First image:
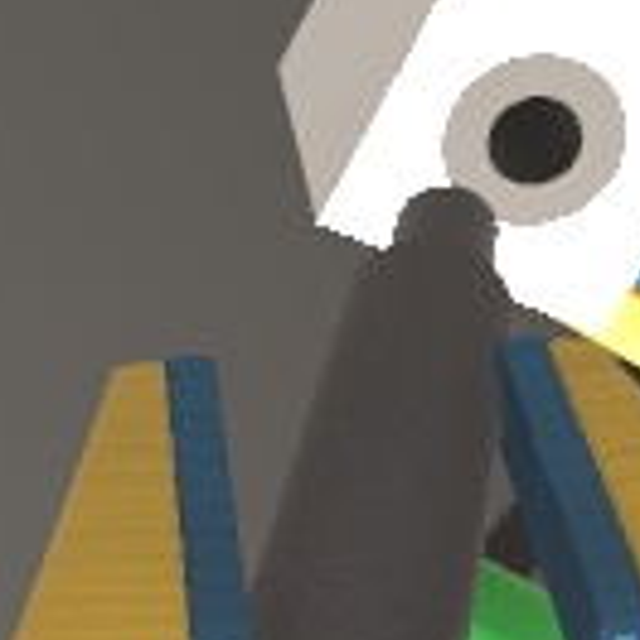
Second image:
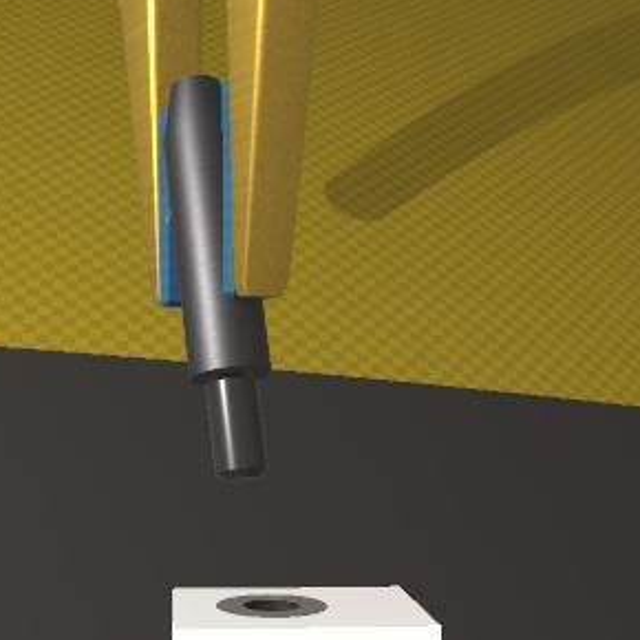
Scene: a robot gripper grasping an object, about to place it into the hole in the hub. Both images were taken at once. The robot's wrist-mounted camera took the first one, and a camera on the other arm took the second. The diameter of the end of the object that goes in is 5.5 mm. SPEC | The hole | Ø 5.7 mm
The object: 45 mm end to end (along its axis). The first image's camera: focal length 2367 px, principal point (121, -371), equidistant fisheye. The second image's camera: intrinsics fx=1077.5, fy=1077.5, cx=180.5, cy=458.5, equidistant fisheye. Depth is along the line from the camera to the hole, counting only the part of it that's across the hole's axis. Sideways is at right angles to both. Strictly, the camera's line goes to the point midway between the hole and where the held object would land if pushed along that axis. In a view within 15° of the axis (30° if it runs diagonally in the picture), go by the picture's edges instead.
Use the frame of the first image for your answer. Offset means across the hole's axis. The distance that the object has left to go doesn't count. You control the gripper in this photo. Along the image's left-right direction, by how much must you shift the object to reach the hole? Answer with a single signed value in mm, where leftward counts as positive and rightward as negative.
-6 mm

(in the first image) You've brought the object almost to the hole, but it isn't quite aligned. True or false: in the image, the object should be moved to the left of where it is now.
False

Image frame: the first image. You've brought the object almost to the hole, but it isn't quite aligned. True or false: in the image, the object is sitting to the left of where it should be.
True

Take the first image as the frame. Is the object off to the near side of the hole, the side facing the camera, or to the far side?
near

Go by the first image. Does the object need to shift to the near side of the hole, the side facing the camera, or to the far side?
far

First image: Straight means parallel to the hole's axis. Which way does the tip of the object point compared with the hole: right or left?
Right
